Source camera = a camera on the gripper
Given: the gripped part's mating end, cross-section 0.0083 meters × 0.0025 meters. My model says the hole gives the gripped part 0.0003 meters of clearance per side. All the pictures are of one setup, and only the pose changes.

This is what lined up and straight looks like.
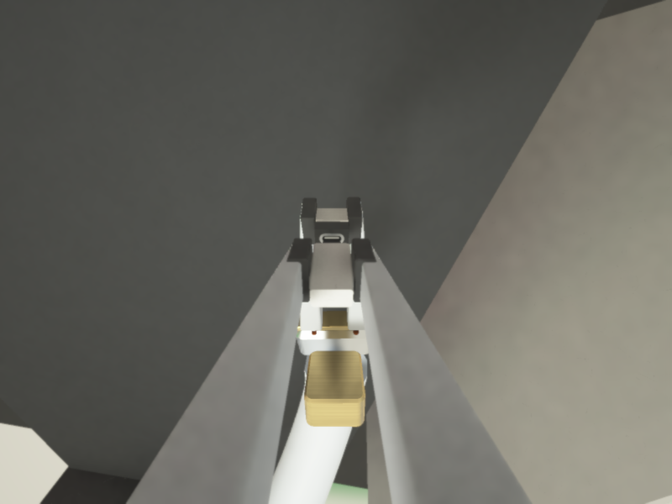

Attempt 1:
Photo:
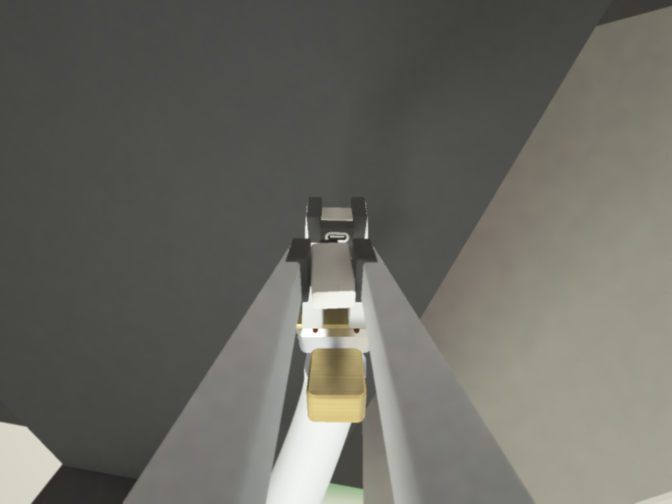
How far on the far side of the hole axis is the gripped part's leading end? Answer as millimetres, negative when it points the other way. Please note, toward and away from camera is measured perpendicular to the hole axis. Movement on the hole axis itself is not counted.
-1.3
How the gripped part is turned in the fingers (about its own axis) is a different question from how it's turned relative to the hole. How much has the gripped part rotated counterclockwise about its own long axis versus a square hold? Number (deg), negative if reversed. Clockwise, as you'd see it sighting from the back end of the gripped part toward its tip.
0
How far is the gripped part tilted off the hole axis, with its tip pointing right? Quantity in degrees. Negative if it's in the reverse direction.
-3
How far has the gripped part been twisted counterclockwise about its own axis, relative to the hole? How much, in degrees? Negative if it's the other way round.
+1

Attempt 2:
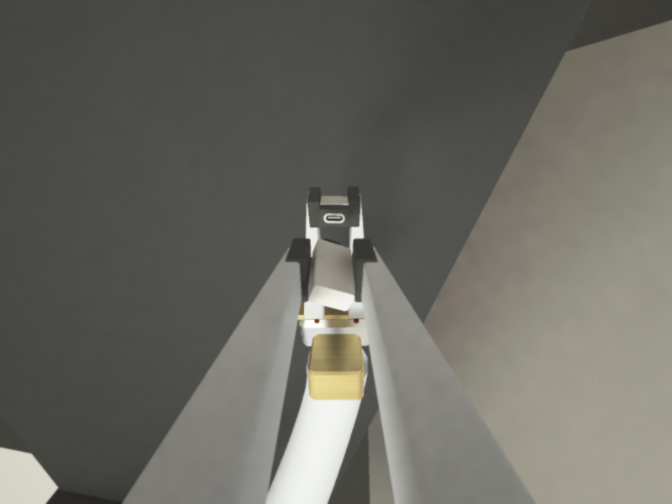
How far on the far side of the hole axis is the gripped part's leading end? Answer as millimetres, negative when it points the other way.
+1.7
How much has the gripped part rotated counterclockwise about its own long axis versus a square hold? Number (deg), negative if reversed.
-20
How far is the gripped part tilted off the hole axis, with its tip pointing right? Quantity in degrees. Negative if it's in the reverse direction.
0
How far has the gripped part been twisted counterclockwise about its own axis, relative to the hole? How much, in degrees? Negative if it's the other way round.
-20
